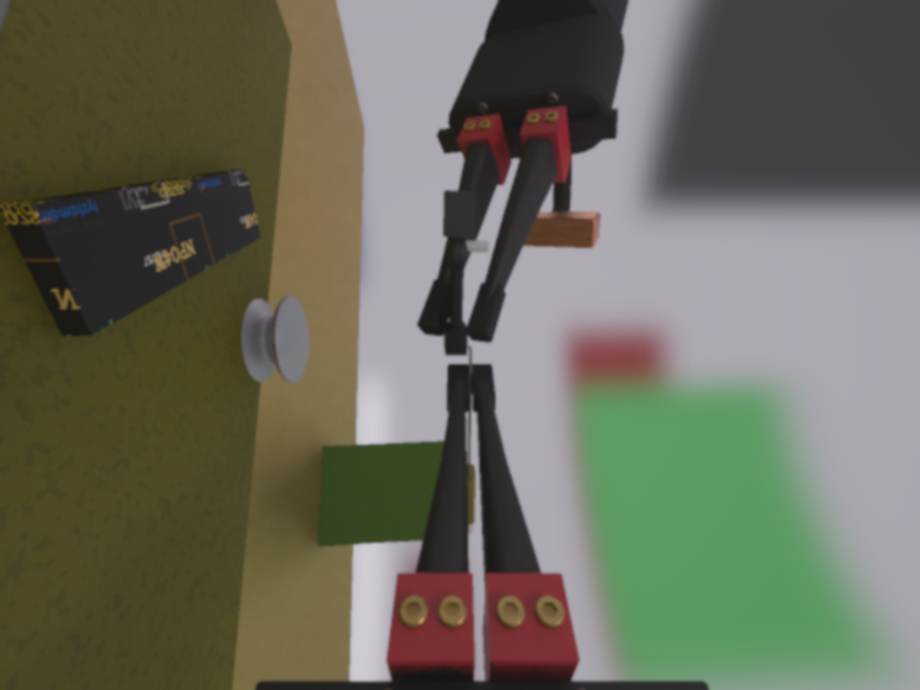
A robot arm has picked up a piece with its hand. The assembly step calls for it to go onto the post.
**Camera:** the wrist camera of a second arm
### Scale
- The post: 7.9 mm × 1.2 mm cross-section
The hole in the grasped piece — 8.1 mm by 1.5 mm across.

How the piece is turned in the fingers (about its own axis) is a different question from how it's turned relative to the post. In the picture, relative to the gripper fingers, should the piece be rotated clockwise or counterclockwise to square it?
It should be rotated clockwise.
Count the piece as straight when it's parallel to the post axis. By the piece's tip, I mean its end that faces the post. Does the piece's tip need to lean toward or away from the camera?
It needs to lean away from the camera.
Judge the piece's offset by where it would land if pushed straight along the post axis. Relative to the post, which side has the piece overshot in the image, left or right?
Left
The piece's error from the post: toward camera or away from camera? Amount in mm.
Toward camera, 7.5 mm.
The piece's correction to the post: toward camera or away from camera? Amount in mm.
Away from camera, 7.5 mm.
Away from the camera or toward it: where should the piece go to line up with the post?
Away from it
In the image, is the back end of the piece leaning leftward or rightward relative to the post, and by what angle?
Rightward, 1.6°
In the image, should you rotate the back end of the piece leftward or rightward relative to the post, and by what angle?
Leftward, 1.6°
